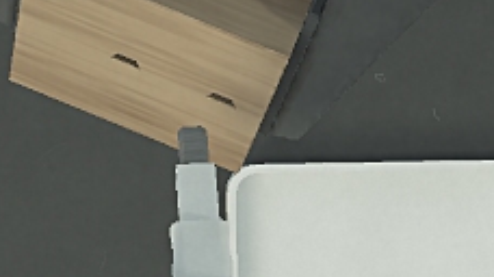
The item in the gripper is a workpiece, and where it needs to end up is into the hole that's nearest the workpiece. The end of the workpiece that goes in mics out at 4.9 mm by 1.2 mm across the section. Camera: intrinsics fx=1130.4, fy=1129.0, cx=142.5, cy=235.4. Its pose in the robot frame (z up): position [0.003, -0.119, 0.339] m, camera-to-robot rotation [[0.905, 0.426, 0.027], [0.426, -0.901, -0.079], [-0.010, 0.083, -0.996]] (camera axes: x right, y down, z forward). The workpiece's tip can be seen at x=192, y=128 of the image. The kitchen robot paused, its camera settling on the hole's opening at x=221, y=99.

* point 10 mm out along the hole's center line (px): x=204, y=139
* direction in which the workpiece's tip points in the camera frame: [-0.03, -0.83, 0.56]
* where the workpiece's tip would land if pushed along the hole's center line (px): x=207, y=94
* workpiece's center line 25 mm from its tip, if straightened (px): x=142, y=239
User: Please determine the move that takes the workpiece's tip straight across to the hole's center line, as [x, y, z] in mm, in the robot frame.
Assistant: [2.6, 0.2, 0.2]
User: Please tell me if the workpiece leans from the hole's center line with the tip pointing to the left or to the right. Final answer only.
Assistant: left
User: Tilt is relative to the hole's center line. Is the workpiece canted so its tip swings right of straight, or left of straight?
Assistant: Left
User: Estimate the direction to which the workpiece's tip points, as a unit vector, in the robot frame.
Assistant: [-0.37, 0.69, -0.63]
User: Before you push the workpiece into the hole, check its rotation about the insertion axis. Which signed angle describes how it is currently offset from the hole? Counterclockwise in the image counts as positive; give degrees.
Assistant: +12°
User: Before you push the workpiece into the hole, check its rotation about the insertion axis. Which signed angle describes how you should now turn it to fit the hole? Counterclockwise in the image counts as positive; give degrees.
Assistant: -12°
